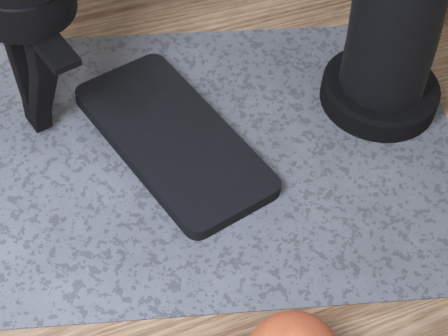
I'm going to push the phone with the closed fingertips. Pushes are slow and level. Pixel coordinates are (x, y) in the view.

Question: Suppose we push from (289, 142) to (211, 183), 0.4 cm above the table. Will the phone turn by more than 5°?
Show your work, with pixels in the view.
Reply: In the view, it goes mostly left.
The center of mass is at (173, 139).
The push's line passes below the center of mass.
Pushing left, below the center of mass, turns it clockwise.
Answer: Yes.
